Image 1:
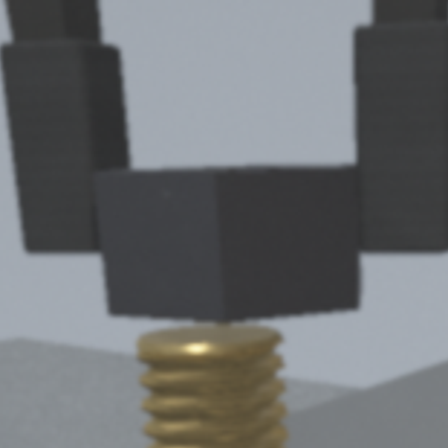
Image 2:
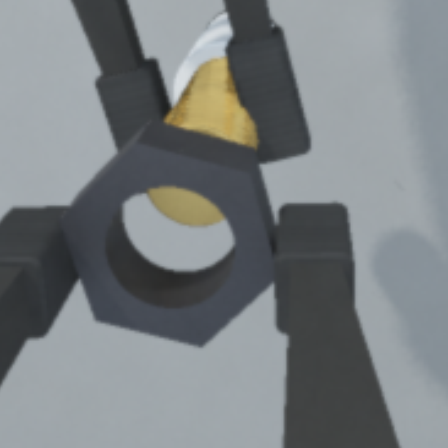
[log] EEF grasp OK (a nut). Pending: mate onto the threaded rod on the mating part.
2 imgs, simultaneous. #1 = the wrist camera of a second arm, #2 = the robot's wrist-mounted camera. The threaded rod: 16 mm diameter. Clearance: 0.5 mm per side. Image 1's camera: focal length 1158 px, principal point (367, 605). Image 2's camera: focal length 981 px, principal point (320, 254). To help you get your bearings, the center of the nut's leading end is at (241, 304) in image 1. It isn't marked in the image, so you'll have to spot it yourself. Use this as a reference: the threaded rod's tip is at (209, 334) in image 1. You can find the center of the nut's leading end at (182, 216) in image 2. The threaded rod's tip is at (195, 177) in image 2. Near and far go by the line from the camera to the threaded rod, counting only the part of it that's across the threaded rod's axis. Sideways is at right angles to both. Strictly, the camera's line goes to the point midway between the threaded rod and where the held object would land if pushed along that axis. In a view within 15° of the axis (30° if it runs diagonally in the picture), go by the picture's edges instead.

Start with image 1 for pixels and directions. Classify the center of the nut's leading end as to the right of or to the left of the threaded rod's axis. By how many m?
0.0036 m right

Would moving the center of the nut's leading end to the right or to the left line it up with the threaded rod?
left

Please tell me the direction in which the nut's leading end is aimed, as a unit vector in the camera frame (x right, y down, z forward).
[0.02, 0.93, 0.37]

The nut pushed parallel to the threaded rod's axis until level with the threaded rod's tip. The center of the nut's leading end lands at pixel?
(243, 326)

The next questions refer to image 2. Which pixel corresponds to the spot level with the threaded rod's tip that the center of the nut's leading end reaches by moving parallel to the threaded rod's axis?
(184, 211)

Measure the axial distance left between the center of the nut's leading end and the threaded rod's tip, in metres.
0.0024

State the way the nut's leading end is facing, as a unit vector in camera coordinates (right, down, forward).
[-0.01, -0.35, 0.94]

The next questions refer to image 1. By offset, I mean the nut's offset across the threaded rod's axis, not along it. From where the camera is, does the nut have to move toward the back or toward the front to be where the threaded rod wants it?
front

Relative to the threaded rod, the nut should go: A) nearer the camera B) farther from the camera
A

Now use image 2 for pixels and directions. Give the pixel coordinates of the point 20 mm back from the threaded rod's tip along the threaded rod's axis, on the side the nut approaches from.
(178, 222)

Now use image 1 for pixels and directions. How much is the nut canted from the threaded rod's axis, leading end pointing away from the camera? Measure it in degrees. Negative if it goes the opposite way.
0

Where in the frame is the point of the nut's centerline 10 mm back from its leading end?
(235, 205)

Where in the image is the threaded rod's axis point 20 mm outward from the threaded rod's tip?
(194, 125)
